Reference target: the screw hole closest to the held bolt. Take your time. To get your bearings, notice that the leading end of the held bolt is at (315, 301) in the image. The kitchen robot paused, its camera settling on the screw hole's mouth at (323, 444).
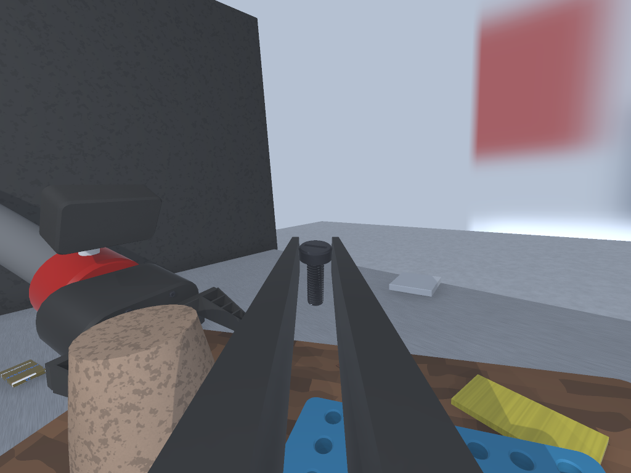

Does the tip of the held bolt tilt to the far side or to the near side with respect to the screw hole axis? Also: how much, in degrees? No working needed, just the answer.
Far side, 13°

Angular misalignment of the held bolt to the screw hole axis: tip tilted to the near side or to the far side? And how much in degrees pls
Far side, 13°

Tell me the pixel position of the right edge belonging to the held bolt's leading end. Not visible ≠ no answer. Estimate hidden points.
(323, 301)

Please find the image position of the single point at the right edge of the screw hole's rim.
(332, 443)

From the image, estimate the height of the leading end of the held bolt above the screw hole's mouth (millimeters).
82.2 mm

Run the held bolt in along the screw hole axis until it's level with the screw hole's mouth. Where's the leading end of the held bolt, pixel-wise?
(324, 444)

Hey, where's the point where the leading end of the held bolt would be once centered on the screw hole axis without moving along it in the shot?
(314, 301)

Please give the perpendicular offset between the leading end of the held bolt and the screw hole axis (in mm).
0.7 mm
